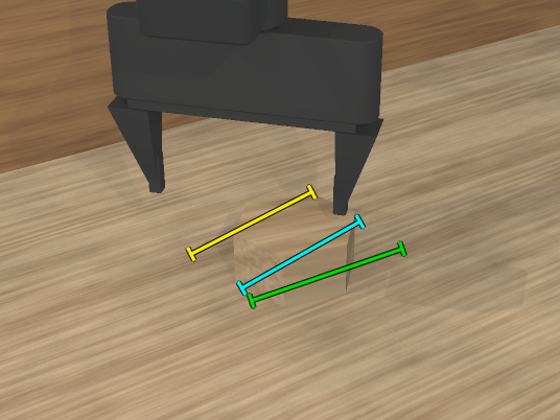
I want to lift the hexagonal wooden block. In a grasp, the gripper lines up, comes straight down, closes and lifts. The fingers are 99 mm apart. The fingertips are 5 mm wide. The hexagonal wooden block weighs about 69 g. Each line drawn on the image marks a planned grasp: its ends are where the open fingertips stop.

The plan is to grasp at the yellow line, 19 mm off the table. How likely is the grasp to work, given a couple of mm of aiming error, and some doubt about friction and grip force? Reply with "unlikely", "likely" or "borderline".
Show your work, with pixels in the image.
Open fingertips: (191, 254) and (311, 192)
Way in: clear.
The fingers overlap it by 14 mm from their tips.
They meet a corner or a slope.
That's too steep for friction to hold.
Answer: unlikely
